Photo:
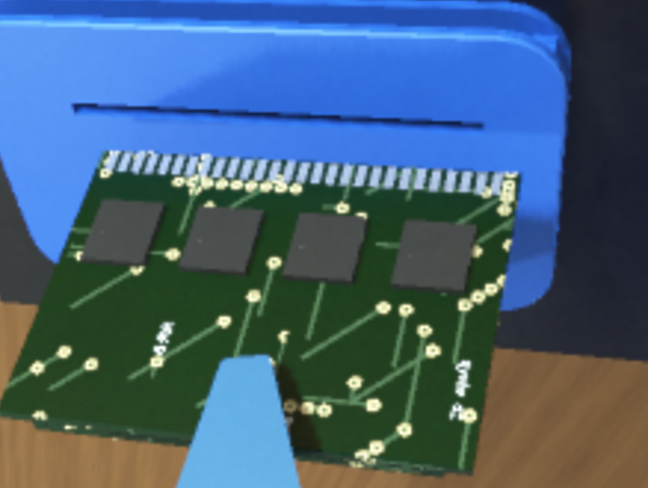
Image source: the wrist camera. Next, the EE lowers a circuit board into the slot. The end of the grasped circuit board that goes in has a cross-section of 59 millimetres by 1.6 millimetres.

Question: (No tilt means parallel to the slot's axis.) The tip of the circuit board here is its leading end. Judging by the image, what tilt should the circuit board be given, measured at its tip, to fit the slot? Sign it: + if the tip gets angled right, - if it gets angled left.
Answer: 1.7°

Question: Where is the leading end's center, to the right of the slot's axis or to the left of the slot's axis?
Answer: Right

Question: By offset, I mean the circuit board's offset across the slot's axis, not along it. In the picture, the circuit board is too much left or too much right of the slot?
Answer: Too much right

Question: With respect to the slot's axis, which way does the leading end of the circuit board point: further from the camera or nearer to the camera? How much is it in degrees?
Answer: Nearer, 6.8°

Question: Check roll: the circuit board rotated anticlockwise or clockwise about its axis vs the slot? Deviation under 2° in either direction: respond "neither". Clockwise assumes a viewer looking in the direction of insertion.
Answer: neither

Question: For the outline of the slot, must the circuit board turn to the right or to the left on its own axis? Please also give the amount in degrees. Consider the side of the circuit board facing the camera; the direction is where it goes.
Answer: Right, 1.1°
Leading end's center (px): (303, 164)
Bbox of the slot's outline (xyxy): [74, 103, 479, 134]
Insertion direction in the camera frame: [0.22, -0.77, 0.60]
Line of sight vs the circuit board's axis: 49.7°
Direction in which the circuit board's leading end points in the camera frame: [0.22, -0.84, 0.50]
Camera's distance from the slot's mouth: 16.7 cm
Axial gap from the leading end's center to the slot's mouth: 6.3 mm
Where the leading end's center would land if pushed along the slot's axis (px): (313, 134)
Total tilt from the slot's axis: 7.0°
